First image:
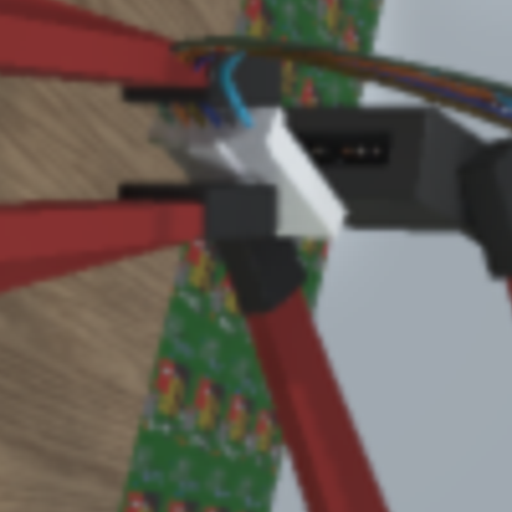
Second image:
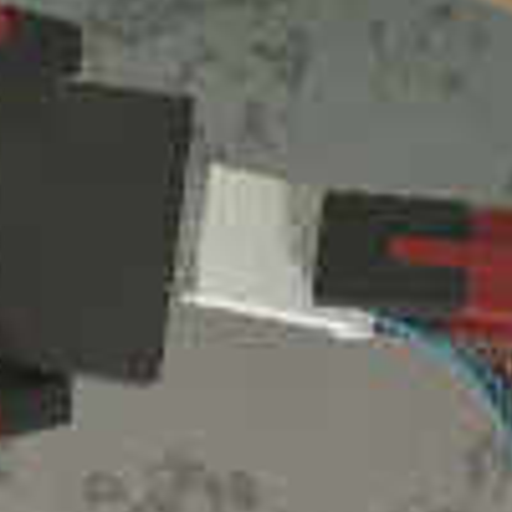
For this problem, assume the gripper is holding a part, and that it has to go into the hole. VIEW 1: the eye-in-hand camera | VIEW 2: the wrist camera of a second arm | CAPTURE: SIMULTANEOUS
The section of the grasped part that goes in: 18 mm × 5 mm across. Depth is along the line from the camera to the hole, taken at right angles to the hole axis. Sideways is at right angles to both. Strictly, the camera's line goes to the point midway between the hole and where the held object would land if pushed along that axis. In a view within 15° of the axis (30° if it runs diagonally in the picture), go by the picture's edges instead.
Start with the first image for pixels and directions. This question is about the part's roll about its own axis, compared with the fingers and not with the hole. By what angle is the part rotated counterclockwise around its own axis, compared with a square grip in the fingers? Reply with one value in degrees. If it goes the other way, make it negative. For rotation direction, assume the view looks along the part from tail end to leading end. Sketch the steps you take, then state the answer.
Across its leading end, its midline runs from (284,236) to (293,207)
Square in the fingers, that would run from (284,236) to (293,207)
So it's rolled about 0°
Final answer: 0
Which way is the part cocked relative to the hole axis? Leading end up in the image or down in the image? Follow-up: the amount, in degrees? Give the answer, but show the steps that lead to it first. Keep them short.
Leading end at (288,221)
20 mm back along its center line: (232,151)
If it were straight, that would be at (221,194)
The difference has a component of 43.6 px up in the image
At about 7.14 px/mm, that's 43.6 / 7.14 = 6.1 mm
Its tail end leans asin(6.1 / 20) = 18° that way, so its leading end points down in the image
Final answer: 18° down
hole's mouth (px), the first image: (334,147)
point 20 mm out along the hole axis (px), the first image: (271,114)
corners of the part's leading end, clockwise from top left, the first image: (243,204), (346,210), (337,240), (233,232)
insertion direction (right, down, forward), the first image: [0.51, 0.19, 0.84]
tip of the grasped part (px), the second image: (194,231)
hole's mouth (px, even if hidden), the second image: (166,281)
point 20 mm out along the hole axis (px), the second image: (306,301)
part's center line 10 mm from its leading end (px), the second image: (260,245)
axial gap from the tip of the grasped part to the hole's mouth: 1.5 mm
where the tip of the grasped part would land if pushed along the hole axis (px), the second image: (183,229)
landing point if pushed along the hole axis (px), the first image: (293,223)
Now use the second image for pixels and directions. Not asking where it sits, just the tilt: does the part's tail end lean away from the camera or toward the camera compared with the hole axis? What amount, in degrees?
19° away
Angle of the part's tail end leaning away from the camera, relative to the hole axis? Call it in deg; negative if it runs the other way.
19
